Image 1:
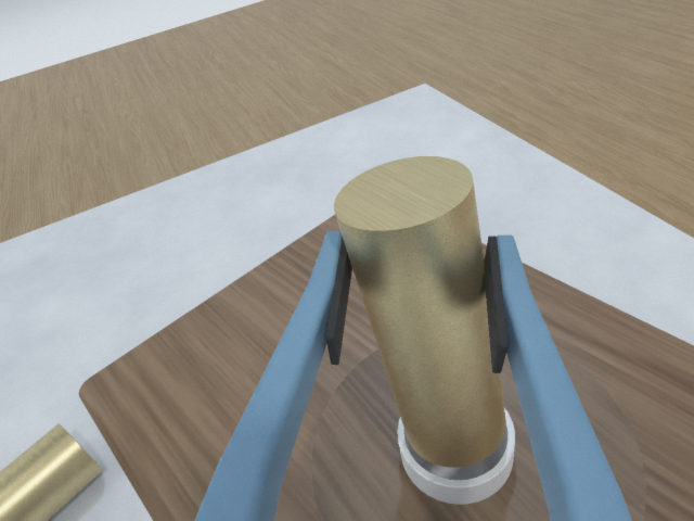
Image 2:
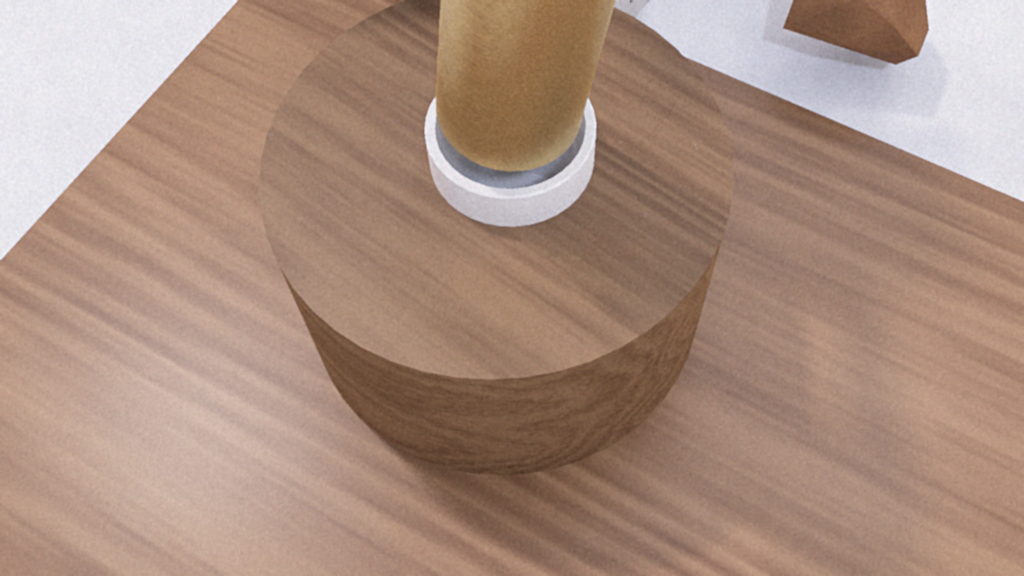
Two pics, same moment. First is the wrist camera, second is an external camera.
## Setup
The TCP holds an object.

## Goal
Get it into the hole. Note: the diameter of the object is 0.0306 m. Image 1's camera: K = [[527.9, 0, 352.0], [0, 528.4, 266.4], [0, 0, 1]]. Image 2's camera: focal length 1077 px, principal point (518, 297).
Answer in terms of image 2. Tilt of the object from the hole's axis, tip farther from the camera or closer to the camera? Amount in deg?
4.2° farther

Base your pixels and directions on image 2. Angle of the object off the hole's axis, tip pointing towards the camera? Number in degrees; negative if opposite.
-4.2

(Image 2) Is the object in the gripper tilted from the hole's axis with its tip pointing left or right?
Left

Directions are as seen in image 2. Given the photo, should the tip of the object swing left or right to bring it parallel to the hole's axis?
Right

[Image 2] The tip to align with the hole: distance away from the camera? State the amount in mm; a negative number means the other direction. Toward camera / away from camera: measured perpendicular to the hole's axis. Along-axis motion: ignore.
0
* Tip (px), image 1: (454, 422)
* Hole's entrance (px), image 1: (455, 430)
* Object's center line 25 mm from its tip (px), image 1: (442, 367)
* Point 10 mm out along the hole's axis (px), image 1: (454, 413)
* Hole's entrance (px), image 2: (510, 125)
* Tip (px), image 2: (509, 107)
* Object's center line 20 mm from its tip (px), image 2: (518, 48)
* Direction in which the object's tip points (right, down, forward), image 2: [-0.10, 0.40, 0.91]
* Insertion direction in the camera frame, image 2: [0.02, 0.46, 0.89]
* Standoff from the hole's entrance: 6 mm
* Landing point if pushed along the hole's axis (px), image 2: (509, 123)
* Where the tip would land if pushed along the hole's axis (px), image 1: (455, 431)

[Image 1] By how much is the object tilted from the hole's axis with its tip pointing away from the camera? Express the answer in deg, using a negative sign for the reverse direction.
-5.3

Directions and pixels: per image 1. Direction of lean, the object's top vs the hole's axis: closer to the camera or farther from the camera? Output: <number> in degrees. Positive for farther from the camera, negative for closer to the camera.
5.3
